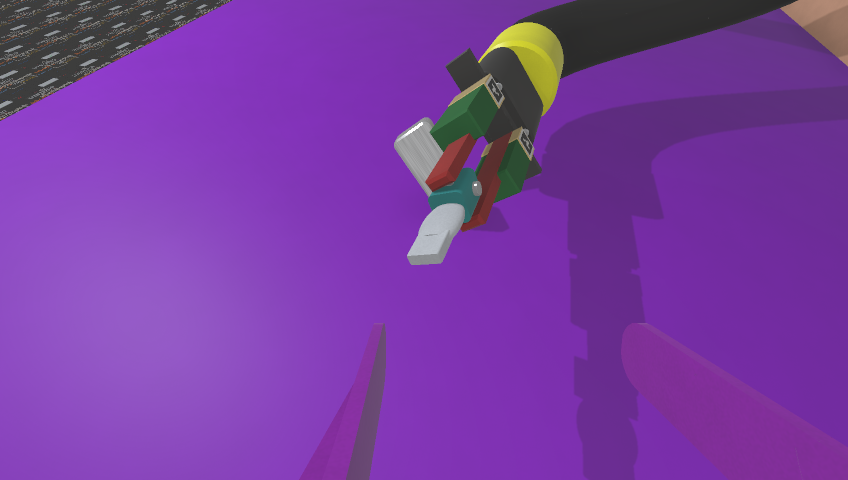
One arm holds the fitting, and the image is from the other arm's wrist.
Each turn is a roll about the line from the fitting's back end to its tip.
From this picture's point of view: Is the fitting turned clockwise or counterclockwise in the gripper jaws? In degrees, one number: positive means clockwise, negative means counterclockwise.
+16
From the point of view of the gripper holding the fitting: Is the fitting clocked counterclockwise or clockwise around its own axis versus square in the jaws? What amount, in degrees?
16° counterclockwise
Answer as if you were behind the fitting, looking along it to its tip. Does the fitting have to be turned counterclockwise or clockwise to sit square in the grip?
Clockwise
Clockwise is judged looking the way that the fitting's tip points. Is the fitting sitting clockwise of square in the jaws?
No
